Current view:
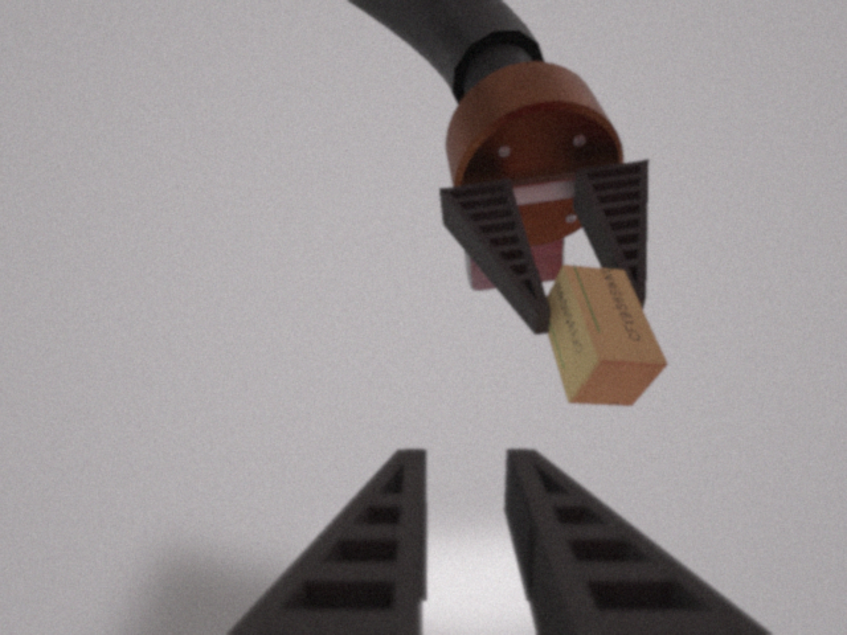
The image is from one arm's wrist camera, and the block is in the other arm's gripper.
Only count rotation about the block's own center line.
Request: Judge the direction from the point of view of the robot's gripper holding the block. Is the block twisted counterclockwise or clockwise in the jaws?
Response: Counterclockwise

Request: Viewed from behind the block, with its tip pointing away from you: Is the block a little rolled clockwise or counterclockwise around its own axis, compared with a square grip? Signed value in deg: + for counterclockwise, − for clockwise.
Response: 18

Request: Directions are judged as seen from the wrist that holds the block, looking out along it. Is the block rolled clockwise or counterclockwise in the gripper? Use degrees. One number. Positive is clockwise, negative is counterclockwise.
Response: -18

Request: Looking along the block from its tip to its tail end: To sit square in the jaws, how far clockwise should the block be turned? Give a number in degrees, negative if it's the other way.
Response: -18
